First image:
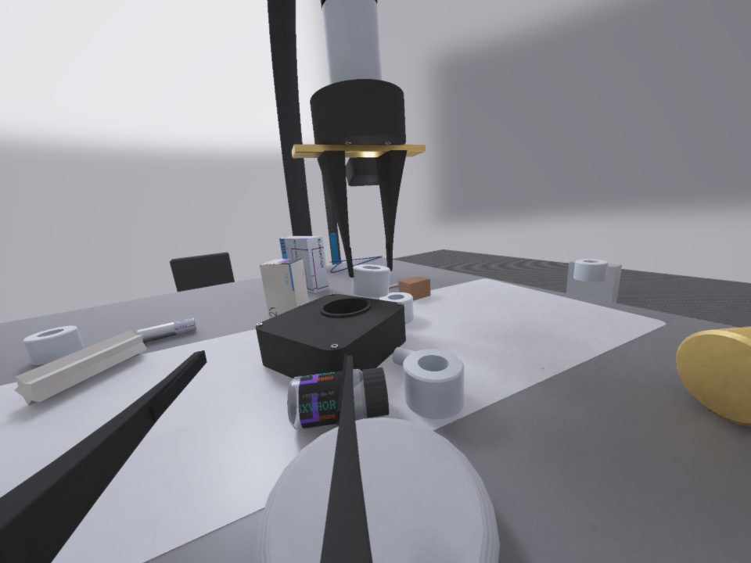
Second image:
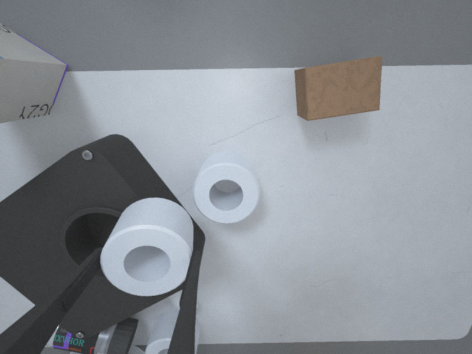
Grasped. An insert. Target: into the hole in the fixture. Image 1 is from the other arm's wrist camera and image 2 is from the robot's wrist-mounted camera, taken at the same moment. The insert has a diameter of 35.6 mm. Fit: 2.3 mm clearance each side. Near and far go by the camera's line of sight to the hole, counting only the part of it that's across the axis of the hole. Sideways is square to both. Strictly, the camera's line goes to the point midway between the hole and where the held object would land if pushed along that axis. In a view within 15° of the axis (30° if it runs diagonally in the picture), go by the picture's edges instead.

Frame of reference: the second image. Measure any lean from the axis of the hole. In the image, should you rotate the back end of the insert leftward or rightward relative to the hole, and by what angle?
Leftward, 7°
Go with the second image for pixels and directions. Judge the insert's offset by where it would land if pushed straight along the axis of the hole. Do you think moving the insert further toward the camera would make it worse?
Yes
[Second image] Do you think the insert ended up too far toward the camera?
Yes
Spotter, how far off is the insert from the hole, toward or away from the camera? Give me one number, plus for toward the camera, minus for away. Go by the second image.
+27.0 mm
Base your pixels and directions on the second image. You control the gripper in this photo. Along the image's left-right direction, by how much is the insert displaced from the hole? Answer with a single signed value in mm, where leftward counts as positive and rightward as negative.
-16.4 mm
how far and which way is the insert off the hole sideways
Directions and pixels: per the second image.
16.4 mm right
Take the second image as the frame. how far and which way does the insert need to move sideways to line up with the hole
16.4 mm left
